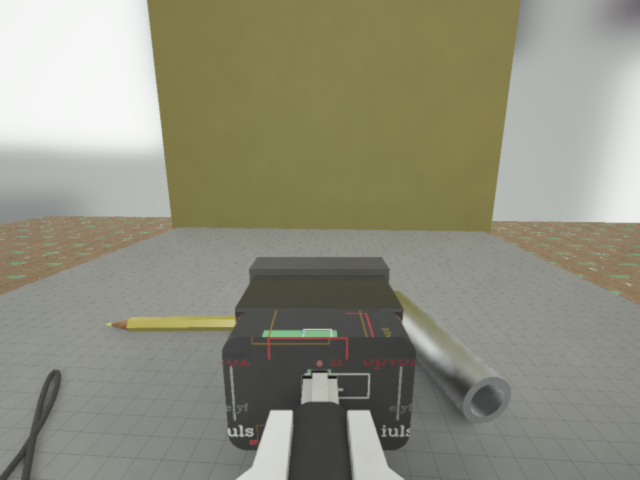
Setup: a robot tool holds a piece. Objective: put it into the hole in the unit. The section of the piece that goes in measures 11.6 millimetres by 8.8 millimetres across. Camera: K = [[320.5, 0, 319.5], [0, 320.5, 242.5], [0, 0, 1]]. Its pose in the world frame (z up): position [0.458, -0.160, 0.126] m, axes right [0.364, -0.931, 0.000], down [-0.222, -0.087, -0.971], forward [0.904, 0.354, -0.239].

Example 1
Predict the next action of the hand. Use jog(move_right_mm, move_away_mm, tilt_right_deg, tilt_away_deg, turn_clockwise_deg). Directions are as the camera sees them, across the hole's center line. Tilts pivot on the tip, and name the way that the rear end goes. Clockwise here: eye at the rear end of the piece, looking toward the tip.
jog(-0.2, 0.0, 0, 0, 0)

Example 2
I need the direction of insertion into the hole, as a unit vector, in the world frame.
[0.93, 0.36, 0.00]

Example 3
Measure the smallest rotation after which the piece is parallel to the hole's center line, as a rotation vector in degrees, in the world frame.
[0, 0, 0]

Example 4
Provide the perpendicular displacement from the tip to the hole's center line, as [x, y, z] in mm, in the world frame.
[-0.1, 0.2, 0.0]
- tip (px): x=320, y=386
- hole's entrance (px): x=319, y=384
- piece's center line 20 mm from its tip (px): x=320, y=433
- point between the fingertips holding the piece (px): x=320, y=434
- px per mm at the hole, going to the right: 2.8
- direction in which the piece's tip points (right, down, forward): [0.00, -0.24, 0.97]
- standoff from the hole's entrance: 1 mm
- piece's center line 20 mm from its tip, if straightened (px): x=319, y=433
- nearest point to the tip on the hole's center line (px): x=319, y=386
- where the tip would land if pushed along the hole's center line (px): x=320, y=384
